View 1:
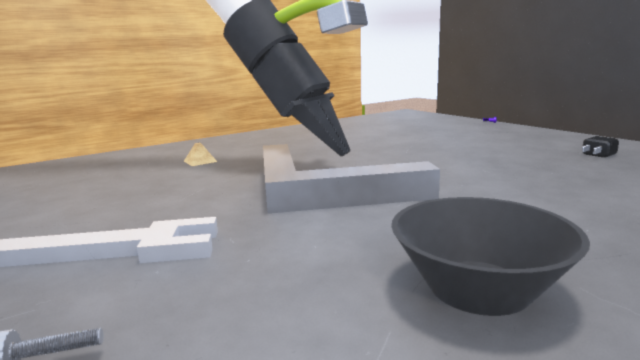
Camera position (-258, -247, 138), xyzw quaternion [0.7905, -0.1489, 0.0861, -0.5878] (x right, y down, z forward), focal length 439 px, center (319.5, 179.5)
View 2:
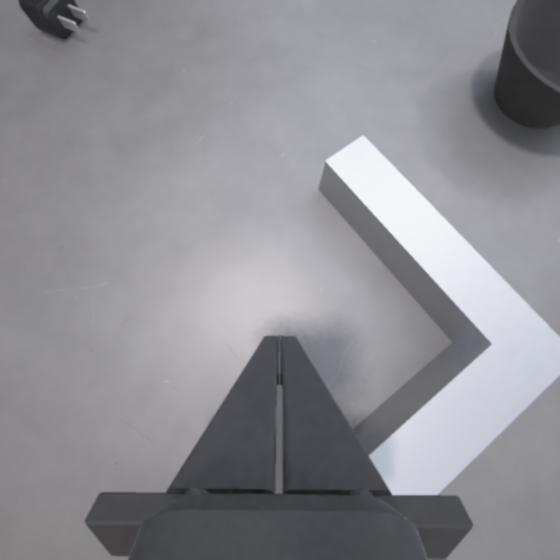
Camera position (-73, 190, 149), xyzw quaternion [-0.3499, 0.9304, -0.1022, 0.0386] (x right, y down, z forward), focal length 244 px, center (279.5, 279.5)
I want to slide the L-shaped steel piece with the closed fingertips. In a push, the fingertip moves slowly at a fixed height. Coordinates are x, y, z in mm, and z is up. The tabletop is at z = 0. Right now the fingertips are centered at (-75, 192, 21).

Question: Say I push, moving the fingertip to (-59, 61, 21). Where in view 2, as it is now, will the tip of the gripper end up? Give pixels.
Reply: (402, 155)

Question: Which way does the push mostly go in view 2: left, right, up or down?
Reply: up

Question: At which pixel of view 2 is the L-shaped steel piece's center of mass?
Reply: (417, 330)

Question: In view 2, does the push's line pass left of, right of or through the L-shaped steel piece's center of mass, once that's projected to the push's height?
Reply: Left of it

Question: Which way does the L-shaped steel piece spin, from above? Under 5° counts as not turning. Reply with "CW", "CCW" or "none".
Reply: CW
